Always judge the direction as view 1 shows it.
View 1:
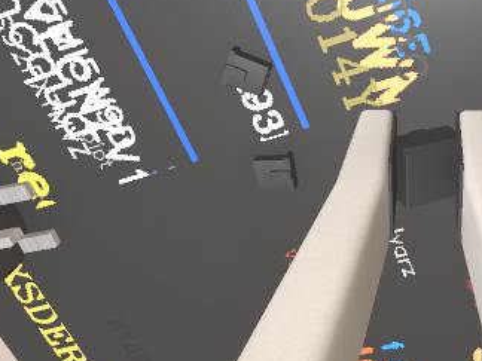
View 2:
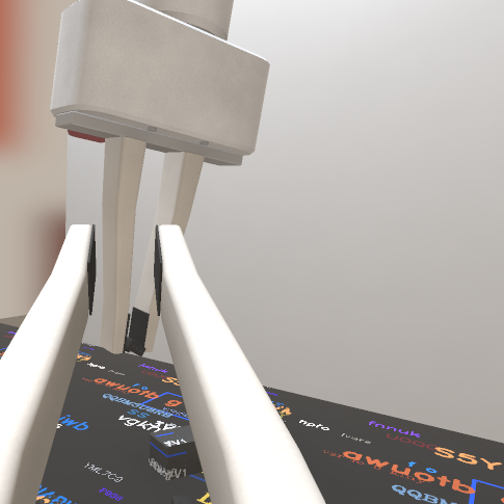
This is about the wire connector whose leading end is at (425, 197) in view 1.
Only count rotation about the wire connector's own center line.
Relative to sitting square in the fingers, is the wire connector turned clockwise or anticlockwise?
Anticlockwise
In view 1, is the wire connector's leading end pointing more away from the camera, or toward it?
Away
